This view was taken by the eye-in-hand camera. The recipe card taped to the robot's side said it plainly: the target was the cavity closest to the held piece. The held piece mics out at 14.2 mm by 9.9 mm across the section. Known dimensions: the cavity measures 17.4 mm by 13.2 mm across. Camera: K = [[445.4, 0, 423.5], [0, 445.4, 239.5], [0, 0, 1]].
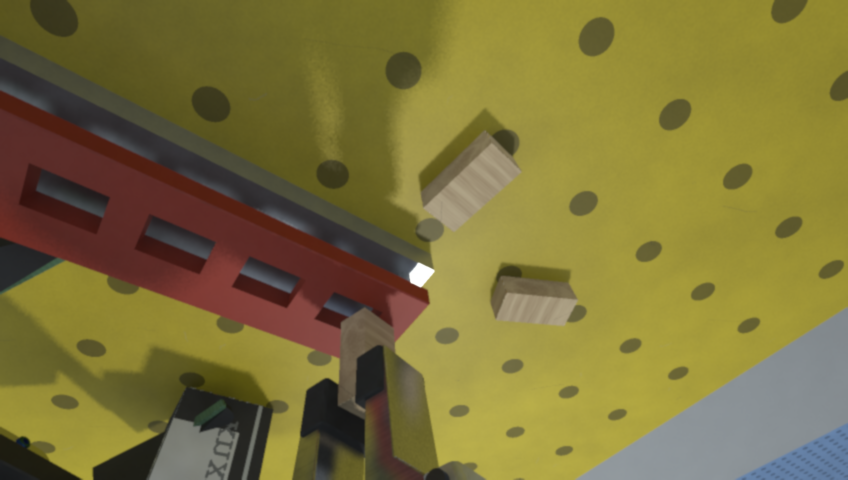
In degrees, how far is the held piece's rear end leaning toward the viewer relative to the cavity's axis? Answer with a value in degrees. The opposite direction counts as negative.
-4
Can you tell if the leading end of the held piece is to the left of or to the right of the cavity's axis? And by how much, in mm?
Right, 6.2 mm
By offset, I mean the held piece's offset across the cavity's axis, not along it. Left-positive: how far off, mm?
-6.2 mm
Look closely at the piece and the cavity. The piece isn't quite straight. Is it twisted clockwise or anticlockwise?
clockwise
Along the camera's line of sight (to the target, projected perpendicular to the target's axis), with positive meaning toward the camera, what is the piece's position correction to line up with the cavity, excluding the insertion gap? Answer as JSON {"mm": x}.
{"mm": 3.4}
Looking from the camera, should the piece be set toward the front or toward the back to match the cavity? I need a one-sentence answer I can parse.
It should be set toward the front.
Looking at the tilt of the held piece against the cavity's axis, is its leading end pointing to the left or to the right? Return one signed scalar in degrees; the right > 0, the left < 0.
-1
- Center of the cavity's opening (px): (348, 315)
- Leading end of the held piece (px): (367, 325)
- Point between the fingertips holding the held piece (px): (365, 383)
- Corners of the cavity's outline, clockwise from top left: (334, 291), (382, 312), (361, 337), (314, 318)
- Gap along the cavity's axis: 0.8 mm
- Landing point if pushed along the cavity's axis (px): (367, 323)
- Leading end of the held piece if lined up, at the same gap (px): (348, 317)
